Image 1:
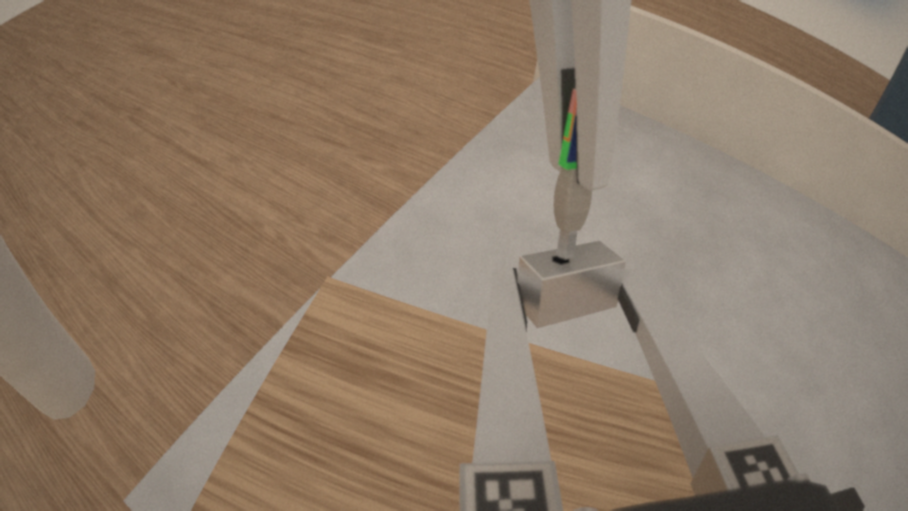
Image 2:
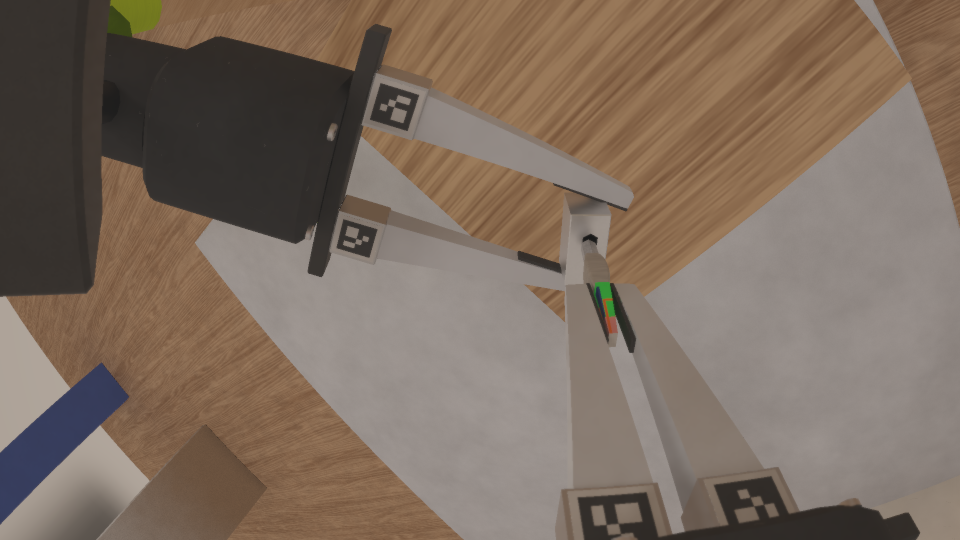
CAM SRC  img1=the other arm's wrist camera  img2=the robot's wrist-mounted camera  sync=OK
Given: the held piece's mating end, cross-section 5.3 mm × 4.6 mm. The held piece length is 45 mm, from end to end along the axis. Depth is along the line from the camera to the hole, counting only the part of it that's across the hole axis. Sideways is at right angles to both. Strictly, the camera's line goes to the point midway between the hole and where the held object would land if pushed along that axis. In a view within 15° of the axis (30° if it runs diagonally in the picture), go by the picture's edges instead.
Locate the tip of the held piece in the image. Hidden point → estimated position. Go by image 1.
(565, 254)
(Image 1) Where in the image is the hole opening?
(560, 259)
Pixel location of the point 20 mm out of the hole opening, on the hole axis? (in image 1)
(568, 192)
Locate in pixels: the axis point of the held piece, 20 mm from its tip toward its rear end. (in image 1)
(574, 186)
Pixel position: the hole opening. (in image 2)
(590, 241)
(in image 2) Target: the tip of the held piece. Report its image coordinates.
(588, 246)
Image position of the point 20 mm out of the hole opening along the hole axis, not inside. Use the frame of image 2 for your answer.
(601, 276)
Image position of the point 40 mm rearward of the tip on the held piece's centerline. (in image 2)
(609, 326)
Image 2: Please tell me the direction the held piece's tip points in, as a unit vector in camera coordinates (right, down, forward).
[0.02, -0.57, 0.82]
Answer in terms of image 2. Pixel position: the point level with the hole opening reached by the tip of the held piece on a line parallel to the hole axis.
(587, 242)
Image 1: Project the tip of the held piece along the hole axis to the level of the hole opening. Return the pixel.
(564, 260)
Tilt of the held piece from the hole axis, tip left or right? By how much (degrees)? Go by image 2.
Right, 1.1°
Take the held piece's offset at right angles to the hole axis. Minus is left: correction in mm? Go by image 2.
1.1 mm
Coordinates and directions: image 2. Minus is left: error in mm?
-1.1 mm
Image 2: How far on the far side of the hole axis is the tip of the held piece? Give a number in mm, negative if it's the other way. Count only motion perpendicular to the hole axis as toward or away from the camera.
0.3
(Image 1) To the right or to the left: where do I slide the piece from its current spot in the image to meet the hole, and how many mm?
To the left, 1.0 mm
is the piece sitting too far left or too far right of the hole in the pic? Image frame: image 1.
too far right
